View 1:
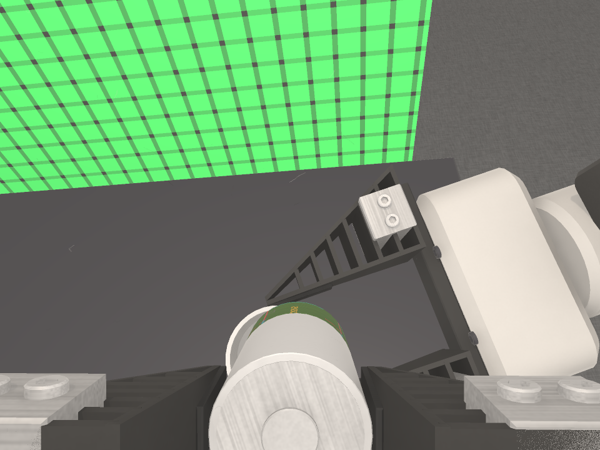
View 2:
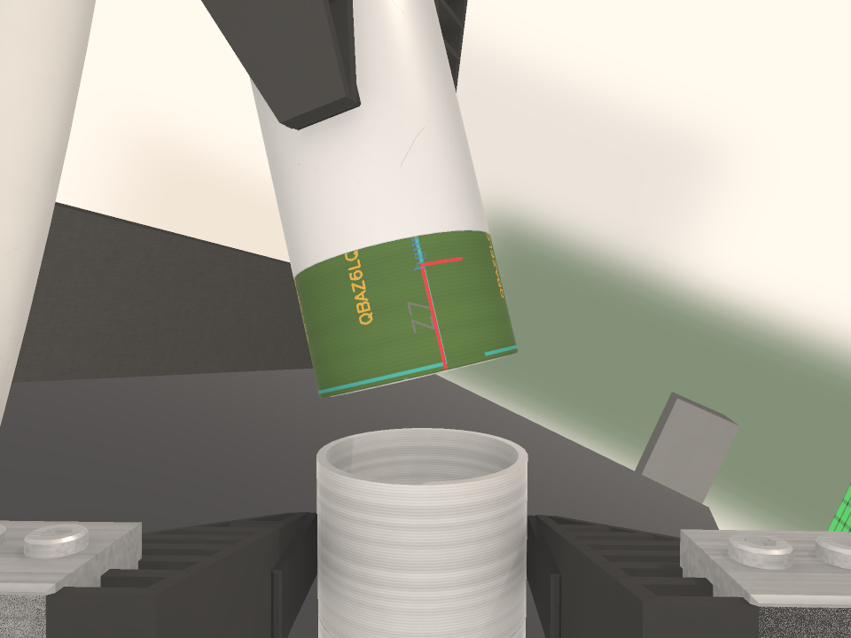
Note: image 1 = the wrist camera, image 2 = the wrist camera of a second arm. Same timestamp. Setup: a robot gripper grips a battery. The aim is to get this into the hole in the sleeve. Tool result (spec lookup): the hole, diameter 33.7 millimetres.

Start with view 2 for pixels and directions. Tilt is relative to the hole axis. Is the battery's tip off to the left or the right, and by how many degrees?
The right, 13°
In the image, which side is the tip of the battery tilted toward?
Right
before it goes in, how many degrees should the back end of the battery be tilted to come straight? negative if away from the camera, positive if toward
+8°
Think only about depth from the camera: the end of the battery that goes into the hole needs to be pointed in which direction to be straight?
Away from the camera
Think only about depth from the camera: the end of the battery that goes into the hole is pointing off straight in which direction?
Toward the camera
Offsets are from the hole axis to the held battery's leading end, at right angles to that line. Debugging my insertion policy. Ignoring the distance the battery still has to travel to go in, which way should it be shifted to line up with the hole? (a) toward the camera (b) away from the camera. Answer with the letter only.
b
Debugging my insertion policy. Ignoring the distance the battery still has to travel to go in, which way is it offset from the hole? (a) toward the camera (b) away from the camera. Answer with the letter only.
a
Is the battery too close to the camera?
Yes.
